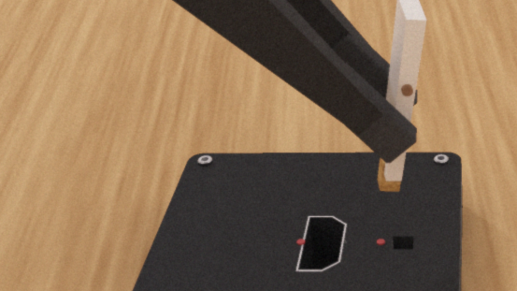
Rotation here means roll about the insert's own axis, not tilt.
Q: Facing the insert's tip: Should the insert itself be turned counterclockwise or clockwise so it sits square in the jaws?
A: Counterclockwise

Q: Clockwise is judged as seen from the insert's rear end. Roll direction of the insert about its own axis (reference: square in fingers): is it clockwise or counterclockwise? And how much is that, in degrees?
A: Counterclockwise, 10°

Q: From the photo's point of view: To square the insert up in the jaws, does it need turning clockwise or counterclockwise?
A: Clockwise
